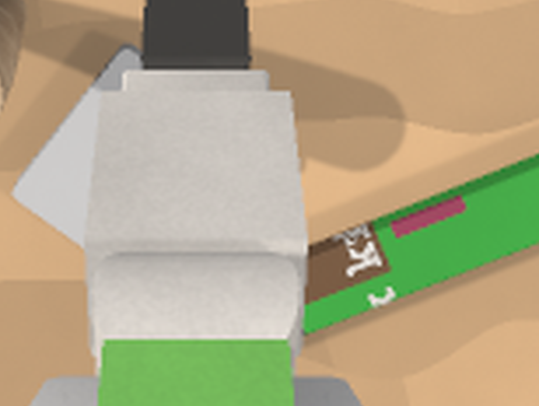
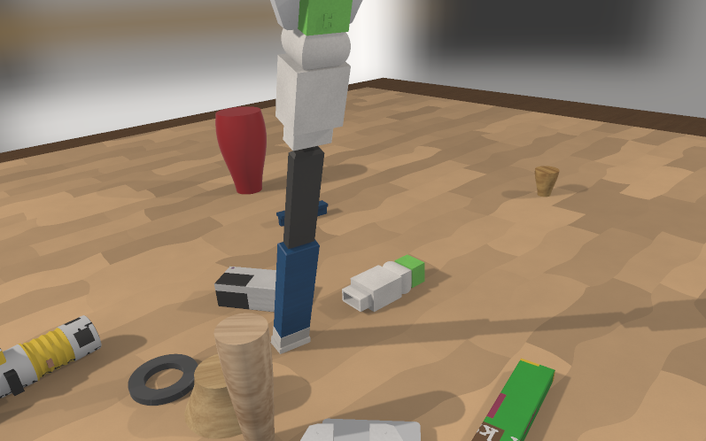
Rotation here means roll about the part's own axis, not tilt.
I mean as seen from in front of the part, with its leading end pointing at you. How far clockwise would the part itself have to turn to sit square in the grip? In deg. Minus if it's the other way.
0
